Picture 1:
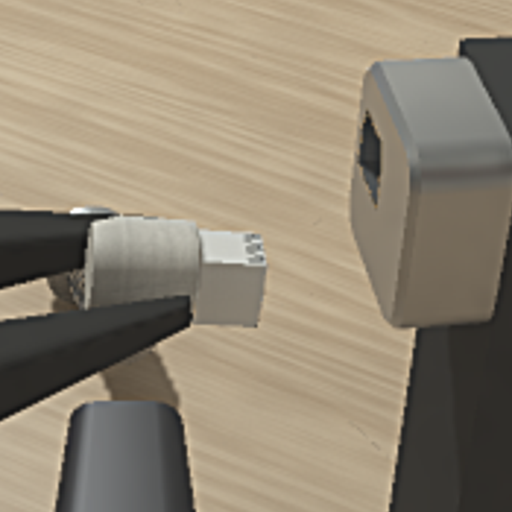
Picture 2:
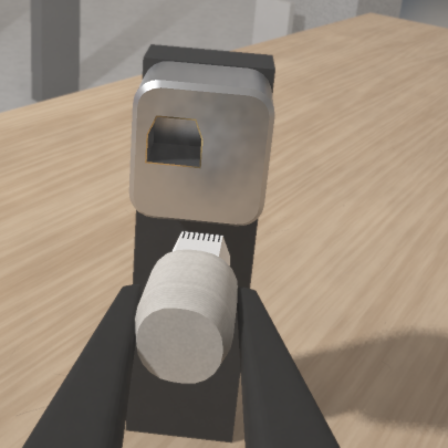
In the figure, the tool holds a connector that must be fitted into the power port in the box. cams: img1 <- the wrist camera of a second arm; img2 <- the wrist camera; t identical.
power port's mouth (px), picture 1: [370, 155]
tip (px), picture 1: [258, 277]
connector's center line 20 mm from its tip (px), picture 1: [166, 271]
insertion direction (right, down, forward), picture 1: [0.98, -0.06, 0.18]
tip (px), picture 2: [201, 258]
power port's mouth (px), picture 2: [174, 141]
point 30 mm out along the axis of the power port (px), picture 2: [161, 191]
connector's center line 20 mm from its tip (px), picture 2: [190, 300]
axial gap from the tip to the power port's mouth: 25.3 mm
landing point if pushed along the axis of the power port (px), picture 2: [206, 208]
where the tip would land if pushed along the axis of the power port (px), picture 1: [373, 268]
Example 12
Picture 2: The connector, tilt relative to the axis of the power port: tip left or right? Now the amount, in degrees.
5° right
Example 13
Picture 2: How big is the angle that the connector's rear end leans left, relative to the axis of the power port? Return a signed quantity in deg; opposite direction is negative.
+5
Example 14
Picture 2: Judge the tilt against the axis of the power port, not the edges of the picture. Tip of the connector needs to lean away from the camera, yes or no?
No
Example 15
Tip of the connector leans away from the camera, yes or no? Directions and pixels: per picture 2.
Yes
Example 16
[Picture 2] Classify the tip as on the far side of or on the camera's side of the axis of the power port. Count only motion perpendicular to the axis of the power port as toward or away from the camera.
far side
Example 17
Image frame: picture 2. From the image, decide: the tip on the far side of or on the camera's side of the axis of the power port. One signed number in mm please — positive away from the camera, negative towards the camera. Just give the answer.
+21.1
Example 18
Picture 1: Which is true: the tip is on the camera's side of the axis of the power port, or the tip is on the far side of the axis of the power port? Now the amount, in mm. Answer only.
4.7 mm to the far side
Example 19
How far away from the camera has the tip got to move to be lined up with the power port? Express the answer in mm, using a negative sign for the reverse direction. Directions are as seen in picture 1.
-4.7
